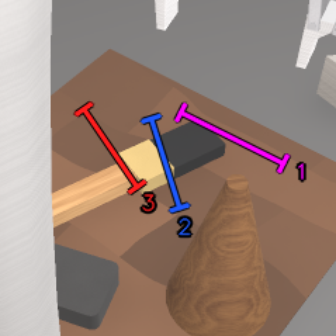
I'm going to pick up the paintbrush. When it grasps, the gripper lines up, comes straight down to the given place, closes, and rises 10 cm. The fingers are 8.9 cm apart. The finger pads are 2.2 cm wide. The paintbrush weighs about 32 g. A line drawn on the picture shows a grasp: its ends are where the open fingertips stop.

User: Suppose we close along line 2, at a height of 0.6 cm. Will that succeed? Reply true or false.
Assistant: true
